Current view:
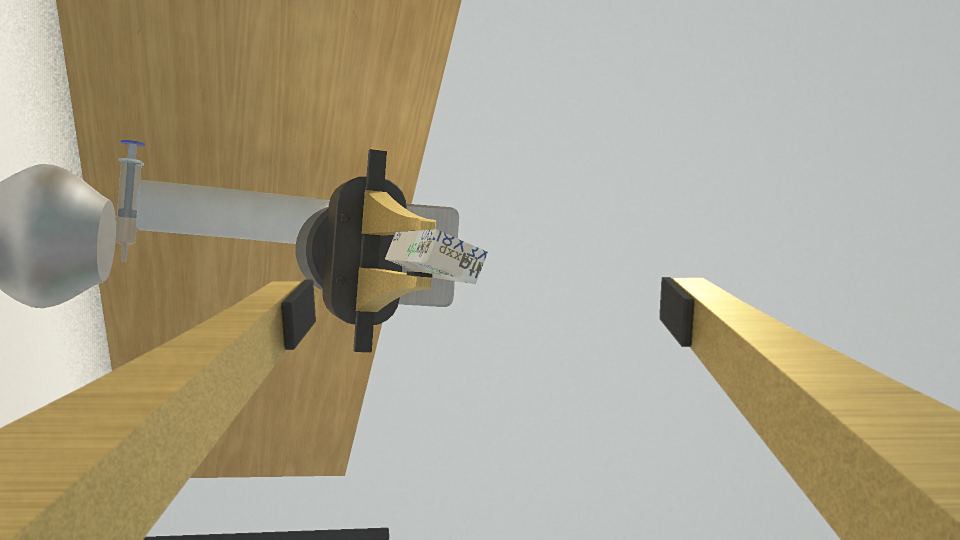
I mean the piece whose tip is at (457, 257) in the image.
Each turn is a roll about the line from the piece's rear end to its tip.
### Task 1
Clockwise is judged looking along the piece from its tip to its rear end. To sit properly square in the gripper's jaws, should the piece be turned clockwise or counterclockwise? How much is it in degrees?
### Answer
counterclockwise, 18°
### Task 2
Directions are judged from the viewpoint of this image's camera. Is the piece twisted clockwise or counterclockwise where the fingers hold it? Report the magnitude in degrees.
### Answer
clockwise, 18°
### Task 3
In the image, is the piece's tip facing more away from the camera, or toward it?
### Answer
toward
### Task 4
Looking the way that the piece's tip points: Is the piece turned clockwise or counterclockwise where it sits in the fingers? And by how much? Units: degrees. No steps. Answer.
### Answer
counterclockwise, 18°
